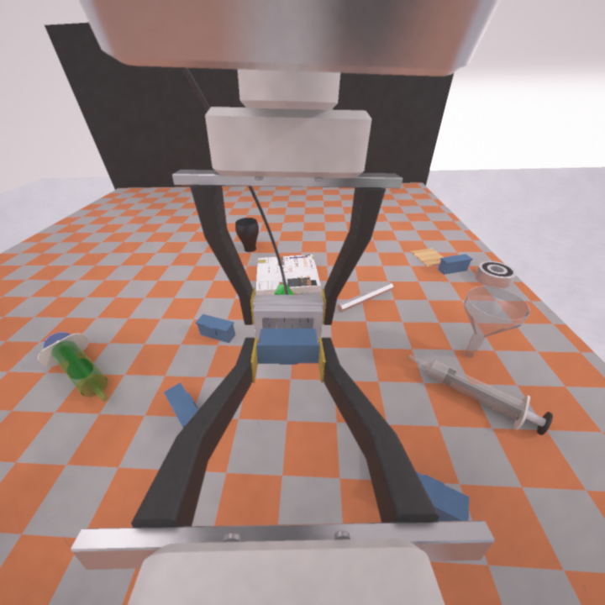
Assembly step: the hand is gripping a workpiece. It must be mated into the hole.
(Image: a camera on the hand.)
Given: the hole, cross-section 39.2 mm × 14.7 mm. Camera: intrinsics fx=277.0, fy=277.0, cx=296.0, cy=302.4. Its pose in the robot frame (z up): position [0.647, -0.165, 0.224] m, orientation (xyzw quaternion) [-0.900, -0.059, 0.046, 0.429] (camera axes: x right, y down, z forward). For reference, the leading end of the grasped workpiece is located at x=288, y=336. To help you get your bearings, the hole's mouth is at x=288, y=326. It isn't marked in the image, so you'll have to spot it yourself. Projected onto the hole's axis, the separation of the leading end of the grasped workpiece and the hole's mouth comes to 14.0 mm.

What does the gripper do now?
It's lined up and straight, so push it straight in.

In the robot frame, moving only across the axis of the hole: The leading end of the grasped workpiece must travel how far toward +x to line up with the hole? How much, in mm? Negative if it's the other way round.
0

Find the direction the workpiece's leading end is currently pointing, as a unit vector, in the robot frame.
[-0.17, 0.97, -0.19]

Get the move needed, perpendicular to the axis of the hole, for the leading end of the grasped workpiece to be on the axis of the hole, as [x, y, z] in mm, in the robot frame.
[0.0, 0.0, 0.0]

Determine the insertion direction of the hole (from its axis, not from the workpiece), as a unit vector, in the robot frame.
[-0.17, 0.97, -0.19]
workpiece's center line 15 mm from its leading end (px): x=288, y=350
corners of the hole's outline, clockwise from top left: x=261, y=317, x=314, y=317, x=313, y=334, x=262, y=334
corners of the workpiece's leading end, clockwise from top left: x=260, y=328, x=316, y=328, x=315, y=345, x=261, y=345
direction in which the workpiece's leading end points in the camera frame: [-0.02, -0.47, 0.88]
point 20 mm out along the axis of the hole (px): x=288, y=341
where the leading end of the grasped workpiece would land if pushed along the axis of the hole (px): x=288, y=326
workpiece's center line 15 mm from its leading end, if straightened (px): x=288, y=350
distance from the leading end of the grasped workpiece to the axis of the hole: 0 mm
